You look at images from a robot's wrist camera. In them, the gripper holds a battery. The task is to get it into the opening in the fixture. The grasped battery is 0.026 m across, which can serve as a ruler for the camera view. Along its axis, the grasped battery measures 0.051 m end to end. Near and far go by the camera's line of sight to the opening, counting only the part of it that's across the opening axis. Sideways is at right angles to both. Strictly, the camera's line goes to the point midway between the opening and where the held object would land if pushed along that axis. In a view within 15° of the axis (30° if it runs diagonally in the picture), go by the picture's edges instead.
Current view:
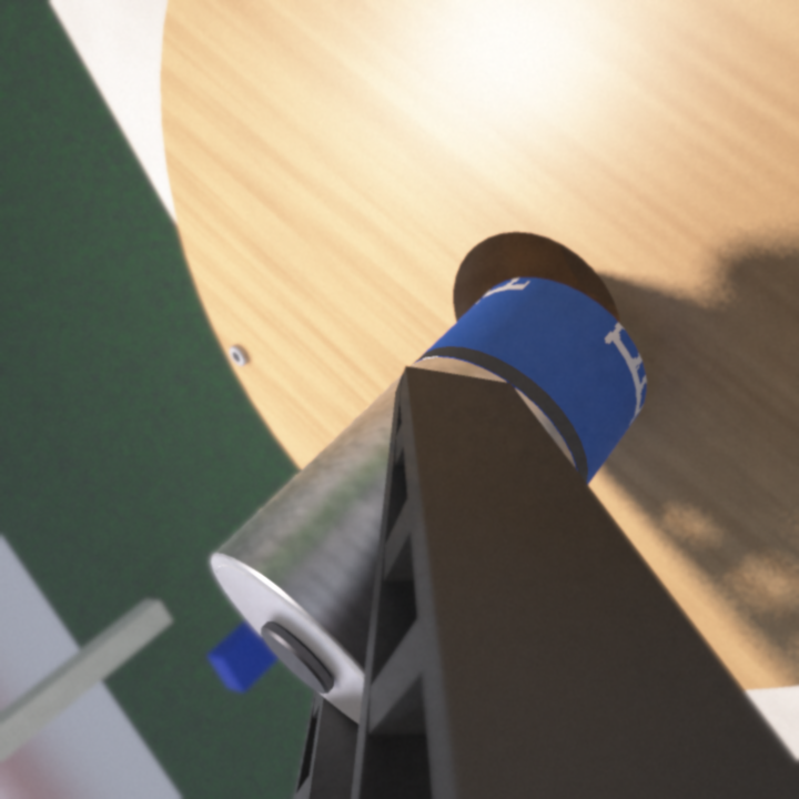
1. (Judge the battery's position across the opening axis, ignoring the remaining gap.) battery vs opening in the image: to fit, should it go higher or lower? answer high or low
high

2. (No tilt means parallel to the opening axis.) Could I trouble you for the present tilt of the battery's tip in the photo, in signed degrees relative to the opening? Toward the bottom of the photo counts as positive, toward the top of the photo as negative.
-4.2°

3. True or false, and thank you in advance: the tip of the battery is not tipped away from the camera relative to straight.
True
